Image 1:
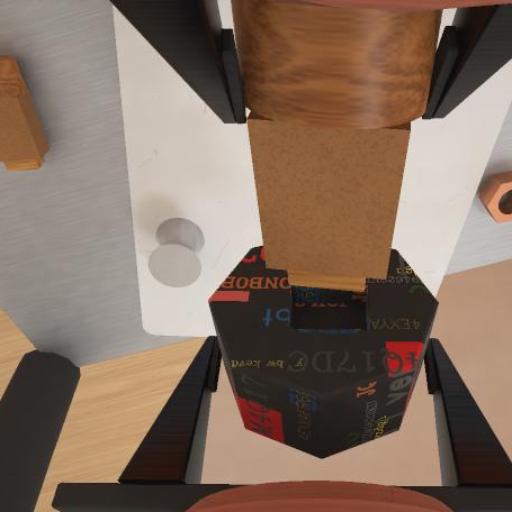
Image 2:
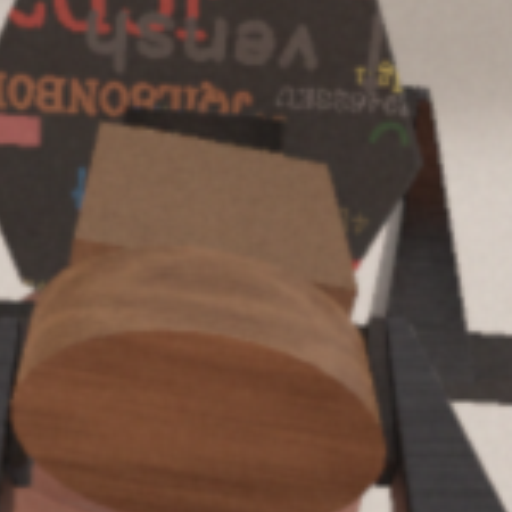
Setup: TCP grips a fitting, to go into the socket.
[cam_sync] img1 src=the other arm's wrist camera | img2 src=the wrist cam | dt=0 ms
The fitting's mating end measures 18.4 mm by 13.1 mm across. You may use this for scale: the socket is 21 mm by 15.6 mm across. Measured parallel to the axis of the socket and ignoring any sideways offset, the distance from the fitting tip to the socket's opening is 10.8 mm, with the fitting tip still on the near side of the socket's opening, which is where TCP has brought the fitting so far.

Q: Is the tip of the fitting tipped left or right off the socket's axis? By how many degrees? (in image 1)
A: 0°
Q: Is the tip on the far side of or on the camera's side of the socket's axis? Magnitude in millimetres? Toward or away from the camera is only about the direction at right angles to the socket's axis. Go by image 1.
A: 2 mm to the far side
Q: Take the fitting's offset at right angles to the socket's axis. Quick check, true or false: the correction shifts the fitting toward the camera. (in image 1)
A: True
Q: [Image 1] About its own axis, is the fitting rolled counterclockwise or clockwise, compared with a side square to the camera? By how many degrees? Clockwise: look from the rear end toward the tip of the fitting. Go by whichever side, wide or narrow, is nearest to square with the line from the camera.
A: 6° clockwise
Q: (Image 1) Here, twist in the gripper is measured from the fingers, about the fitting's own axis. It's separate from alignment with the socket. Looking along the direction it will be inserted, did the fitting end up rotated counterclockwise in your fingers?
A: No
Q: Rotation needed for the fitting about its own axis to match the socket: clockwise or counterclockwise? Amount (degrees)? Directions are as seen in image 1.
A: 7° counterclockwise
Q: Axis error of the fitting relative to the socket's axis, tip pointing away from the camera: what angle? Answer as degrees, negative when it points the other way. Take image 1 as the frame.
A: 0
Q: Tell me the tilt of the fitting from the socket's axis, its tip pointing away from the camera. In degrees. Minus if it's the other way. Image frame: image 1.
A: 0
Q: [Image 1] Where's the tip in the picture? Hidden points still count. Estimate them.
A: x=329, y=271
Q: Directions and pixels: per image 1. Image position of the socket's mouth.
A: x=329, y=306
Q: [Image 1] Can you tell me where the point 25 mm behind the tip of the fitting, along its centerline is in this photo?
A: x=331, y=182
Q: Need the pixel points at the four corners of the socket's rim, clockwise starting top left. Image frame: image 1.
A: x=291, y=285, x=367, y=286, x=370, y=329, x=287, y=328
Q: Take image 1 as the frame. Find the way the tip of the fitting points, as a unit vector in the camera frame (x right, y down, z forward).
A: [-0.01, 0.66, 0.75]
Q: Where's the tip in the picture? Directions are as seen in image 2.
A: x=200, y=187
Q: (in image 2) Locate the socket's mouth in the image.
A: x=200, y=168
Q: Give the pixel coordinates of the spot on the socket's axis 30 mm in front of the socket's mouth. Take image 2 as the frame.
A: x=199, y=264
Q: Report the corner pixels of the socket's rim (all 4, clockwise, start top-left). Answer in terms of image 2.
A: x=124, y=107, x=284, y=119, x=272, y=228, x=118, y=217
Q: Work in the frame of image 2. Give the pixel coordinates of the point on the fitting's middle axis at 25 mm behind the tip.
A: x=200, y=272
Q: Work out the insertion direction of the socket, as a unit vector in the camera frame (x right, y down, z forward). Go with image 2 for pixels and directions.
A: [0.00, -0.46, 0.89]
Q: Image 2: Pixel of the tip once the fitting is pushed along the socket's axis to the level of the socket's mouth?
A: x=200, y=156
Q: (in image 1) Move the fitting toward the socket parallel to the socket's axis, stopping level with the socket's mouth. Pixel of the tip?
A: x=328, y=301
